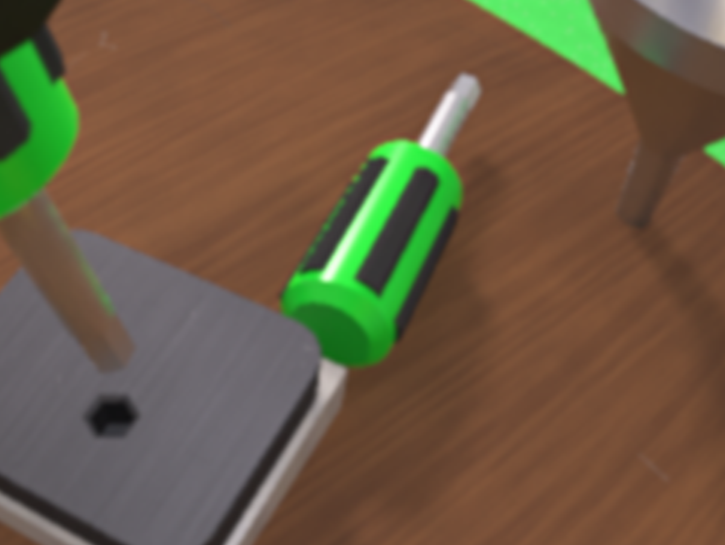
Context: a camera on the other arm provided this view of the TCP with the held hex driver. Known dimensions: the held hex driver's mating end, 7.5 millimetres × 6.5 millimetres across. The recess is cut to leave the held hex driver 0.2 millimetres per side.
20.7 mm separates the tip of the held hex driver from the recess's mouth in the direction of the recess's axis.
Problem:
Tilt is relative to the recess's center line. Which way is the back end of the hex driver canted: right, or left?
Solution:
It's canted left.
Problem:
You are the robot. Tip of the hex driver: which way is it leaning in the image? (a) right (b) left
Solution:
a
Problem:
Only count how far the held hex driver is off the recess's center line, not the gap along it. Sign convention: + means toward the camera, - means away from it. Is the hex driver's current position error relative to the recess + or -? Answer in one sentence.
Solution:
The error is +.
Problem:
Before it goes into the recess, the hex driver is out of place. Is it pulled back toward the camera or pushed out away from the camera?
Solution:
Pulled back
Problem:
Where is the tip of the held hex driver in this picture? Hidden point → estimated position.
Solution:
[113, 354]
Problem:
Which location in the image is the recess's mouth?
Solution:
[111, 416]
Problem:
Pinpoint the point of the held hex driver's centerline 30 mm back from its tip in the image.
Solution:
[32, 228]
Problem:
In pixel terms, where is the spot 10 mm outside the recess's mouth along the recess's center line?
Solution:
[102, 384]
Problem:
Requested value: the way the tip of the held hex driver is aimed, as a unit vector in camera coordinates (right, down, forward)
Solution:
[0.24, 0.42, 0.87]
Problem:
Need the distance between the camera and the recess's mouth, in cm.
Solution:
16.0 cm
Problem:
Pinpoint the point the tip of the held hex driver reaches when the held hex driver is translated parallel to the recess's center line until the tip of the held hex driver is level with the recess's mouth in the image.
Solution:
[130, 424]
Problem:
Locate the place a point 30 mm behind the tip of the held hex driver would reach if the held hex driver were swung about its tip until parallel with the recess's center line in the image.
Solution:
[81, 218]
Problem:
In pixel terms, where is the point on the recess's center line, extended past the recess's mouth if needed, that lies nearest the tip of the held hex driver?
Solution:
[92, 345]
